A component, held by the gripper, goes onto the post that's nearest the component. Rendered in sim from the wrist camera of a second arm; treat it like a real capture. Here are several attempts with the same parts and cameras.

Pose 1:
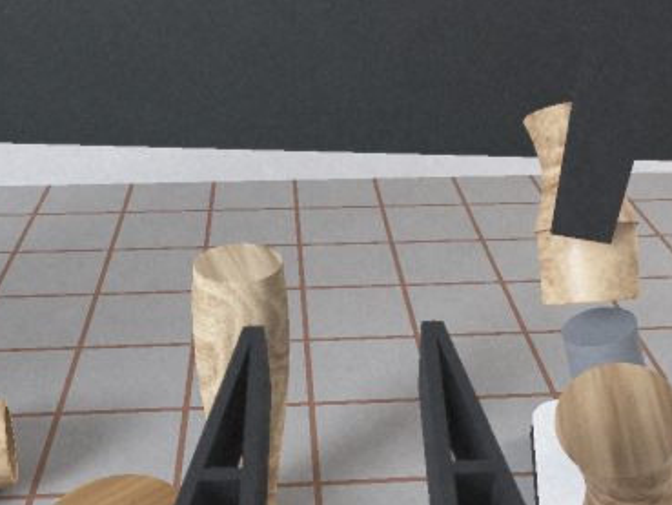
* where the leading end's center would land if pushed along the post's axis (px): (598, 333)
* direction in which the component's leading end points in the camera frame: [0.08, 1.00, -0.01]

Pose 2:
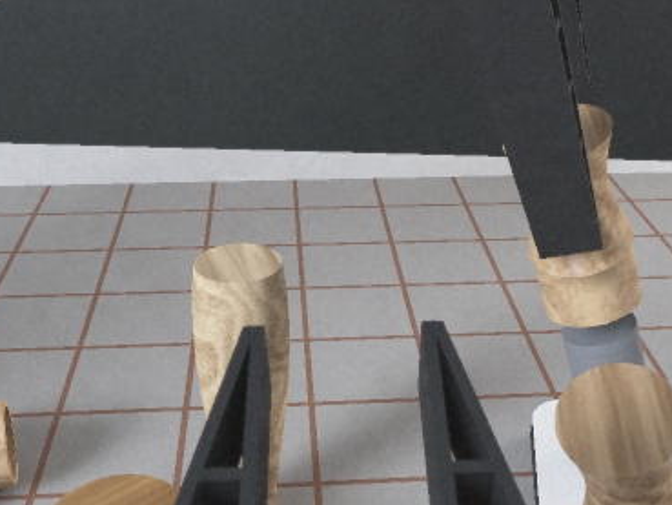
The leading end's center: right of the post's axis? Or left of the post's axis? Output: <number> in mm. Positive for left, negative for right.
0.0
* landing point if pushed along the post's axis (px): (598, 326)
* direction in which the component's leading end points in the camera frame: [0.29, 0.86, 0.42]

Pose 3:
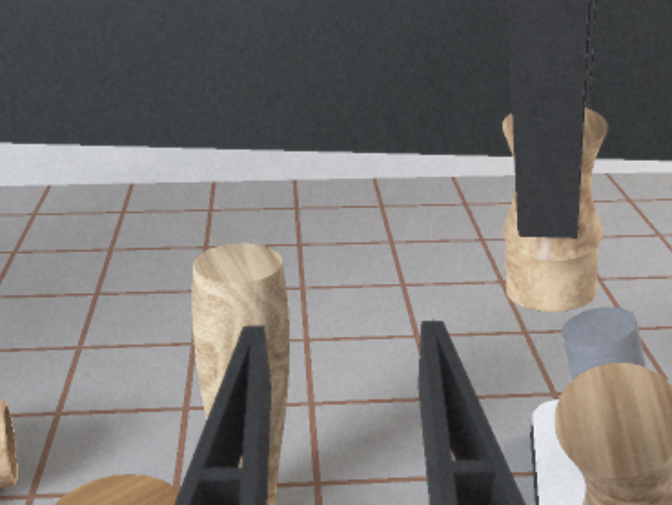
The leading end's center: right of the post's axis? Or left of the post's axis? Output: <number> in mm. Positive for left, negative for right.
8.9
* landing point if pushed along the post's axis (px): (554, 306)
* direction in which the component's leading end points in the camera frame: [0.07, 0.90, 0.43]
